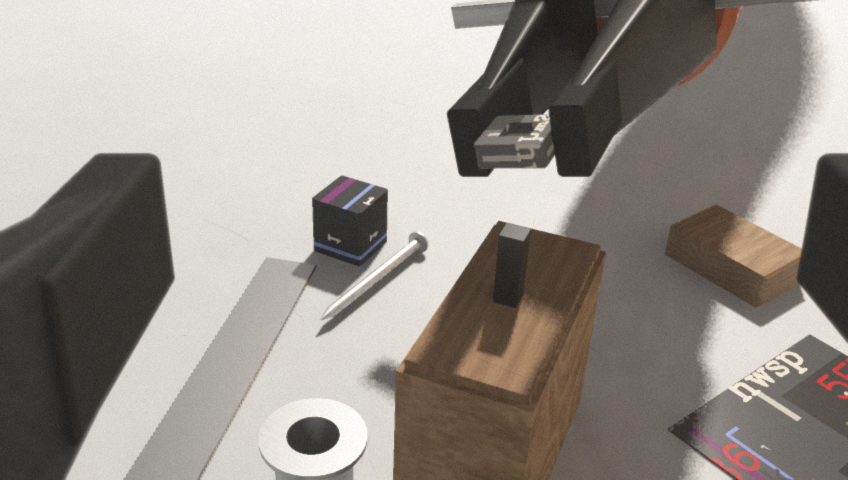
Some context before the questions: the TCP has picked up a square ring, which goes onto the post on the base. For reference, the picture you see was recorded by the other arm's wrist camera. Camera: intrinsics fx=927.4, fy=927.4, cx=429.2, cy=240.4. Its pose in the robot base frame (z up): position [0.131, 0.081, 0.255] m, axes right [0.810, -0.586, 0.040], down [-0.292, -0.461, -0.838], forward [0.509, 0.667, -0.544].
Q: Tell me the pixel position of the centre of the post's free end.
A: (515, 231)
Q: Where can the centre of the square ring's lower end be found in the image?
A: (523, 153)
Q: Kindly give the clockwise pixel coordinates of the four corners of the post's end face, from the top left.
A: (507, 222), (531, 228), (523, 241), (499, 234)
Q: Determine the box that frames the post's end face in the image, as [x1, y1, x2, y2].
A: [499, 222, 531, 241]
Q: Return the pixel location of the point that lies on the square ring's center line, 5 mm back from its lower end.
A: (520, 135)
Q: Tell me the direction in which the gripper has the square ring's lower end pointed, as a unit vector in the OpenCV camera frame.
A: [0.20, 0.87, 0.46]
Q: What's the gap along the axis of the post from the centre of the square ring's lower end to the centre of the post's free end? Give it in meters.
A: 0.024 m
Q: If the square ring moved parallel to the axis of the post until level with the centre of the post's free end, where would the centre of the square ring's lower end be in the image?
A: (514, 233)
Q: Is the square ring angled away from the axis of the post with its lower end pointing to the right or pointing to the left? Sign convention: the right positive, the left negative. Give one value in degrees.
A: 14
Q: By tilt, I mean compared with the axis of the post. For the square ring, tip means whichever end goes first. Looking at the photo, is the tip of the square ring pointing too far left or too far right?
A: It's pointing too far right.
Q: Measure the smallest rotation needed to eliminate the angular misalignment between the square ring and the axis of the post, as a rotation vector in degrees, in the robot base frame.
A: [12, 8, 0]
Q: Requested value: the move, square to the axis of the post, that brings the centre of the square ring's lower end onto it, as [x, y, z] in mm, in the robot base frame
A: [0.7, 0.6, 0.0]
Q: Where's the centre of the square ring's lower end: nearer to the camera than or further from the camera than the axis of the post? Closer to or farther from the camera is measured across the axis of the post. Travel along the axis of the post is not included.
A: Nearer
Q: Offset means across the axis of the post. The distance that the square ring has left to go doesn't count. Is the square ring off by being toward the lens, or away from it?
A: Toward the lens, 1 mm.
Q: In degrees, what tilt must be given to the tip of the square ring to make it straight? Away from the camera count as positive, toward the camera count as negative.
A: +3°
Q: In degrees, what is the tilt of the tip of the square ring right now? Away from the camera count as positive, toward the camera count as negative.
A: -3°
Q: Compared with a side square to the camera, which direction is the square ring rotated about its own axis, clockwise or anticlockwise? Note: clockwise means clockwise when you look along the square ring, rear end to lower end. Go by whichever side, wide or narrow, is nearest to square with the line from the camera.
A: Clockwise
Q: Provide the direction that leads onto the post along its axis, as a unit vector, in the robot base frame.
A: [0.00, 0.00, -1.00]
